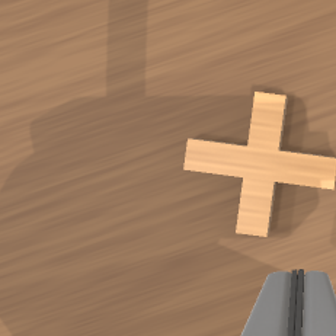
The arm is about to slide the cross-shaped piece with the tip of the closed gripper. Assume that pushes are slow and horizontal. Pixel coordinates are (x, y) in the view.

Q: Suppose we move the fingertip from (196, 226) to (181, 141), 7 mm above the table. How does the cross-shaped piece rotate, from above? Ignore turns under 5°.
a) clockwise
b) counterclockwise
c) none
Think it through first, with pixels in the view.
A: In the view, it goes mostly up.
The center of mass is at (262, 163).
The push's line passes left of the center of mass.
Pushing up, left of the center of mass, turns it clockwise.
Answer: a
